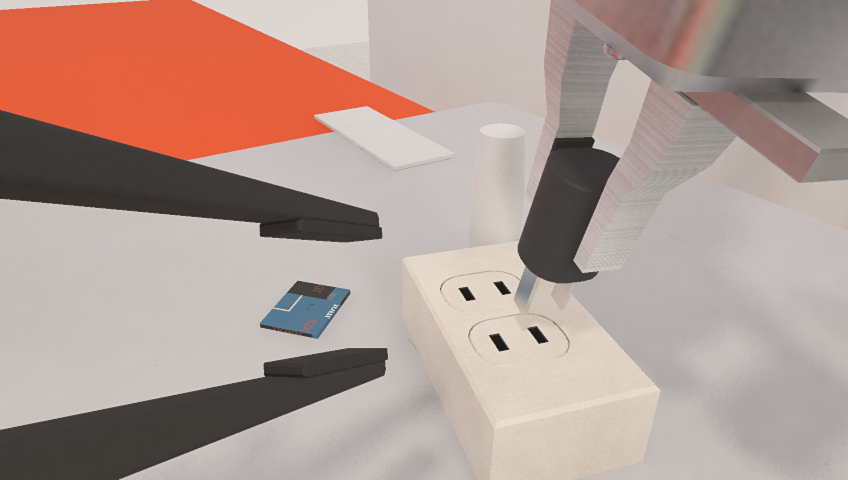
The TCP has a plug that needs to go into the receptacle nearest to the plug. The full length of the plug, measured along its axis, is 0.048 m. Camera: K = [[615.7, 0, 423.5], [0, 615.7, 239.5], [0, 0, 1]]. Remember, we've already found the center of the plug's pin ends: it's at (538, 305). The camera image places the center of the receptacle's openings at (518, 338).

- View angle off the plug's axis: 49°
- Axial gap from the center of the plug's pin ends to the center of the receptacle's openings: 11.0 mm
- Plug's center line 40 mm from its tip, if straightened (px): (553, 179)
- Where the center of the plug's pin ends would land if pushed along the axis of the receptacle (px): (535, 335)
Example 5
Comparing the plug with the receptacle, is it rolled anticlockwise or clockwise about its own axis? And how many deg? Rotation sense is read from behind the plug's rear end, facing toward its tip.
Anticlockwise, 3°
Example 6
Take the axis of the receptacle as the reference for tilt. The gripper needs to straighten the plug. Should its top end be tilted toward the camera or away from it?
away
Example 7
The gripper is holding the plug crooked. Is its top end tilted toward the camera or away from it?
toward
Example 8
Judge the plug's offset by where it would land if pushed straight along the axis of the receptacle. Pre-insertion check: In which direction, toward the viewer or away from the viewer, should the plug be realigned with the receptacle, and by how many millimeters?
Toward the viewer, 2.5 mm
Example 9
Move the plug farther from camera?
No
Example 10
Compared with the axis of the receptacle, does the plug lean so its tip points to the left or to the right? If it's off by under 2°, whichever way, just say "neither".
Left
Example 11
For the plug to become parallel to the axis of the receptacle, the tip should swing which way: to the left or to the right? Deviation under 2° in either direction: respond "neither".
Right
